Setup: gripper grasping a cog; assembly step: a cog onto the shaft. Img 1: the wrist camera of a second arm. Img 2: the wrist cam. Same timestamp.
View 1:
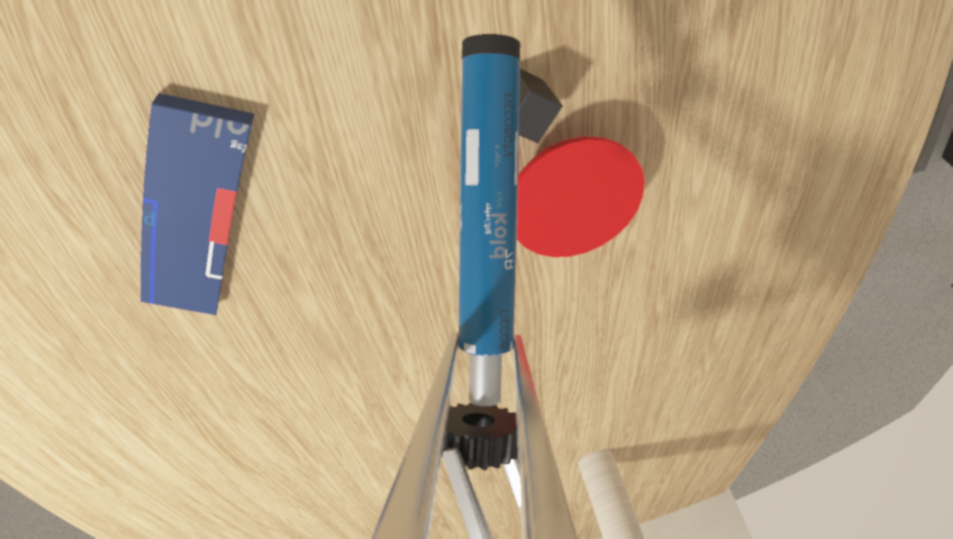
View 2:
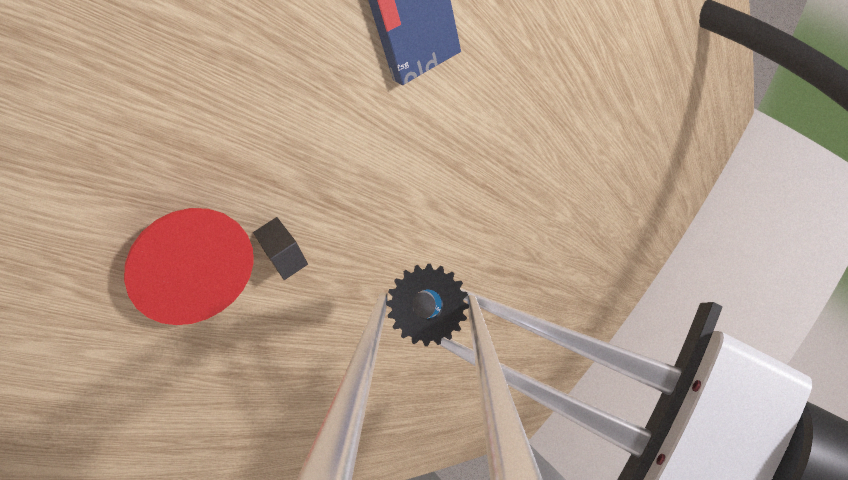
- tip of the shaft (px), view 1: (484, 399)
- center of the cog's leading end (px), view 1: (478, 419)
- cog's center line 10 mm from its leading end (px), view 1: (476, 445)
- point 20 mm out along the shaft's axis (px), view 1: (483, 452)
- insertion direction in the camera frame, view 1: [0.02, -0.99, -0.16]
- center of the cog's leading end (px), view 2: (427, 303)
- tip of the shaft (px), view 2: (422, 305)
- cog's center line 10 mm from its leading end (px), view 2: (427, 304)
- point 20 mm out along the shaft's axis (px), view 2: (421, 309)
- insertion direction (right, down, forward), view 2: [0.01, 0.07, 1.00]
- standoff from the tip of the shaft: 6.8 mm
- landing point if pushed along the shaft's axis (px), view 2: (427, 302)
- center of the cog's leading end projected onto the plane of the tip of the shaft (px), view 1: (478, 400)
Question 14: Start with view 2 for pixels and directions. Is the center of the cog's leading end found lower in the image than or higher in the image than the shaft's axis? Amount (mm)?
1.2 mm higher
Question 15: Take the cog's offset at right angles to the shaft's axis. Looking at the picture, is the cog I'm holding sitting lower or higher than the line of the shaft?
higher
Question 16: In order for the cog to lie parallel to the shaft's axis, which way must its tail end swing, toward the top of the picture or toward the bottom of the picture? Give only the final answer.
down
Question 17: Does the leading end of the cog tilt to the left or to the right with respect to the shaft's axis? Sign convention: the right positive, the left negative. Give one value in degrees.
-1
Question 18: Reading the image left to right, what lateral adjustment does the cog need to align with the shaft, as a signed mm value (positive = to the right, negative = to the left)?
-1.9 mm
